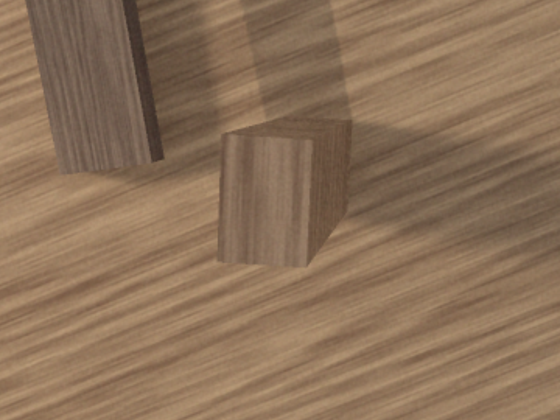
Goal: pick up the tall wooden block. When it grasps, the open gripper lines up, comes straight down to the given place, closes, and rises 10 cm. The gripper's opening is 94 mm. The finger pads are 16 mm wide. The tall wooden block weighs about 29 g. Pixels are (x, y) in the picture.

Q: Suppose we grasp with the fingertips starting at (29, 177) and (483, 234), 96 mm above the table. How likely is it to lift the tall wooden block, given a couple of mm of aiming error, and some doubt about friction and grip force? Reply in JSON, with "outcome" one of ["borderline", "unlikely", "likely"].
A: {"outcome": "borderline"}
